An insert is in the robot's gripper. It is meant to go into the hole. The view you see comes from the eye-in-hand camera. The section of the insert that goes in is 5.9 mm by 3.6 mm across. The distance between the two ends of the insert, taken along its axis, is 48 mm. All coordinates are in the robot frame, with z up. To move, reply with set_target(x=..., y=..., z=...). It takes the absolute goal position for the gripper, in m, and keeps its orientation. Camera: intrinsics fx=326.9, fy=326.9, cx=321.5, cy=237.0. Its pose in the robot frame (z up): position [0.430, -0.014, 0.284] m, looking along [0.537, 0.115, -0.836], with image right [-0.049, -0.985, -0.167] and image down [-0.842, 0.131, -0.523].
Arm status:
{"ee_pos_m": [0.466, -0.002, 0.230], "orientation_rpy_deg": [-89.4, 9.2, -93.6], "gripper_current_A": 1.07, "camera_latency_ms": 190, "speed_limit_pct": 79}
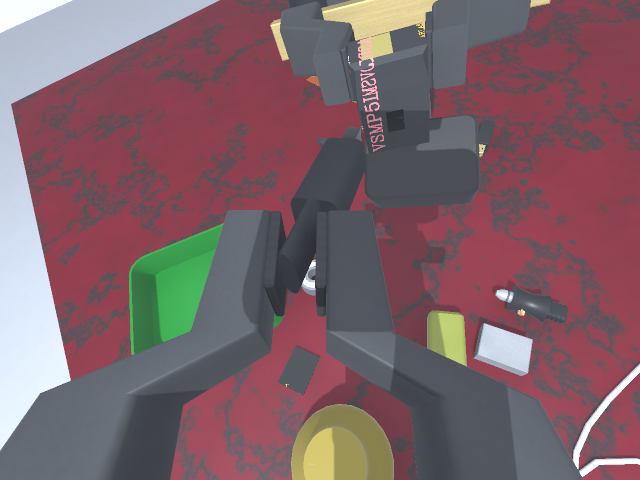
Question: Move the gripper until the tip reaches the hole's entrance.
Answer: set_target(x=0.466, y=-0.013, z=0.232)
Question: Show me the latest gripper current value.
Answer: 1.07 A
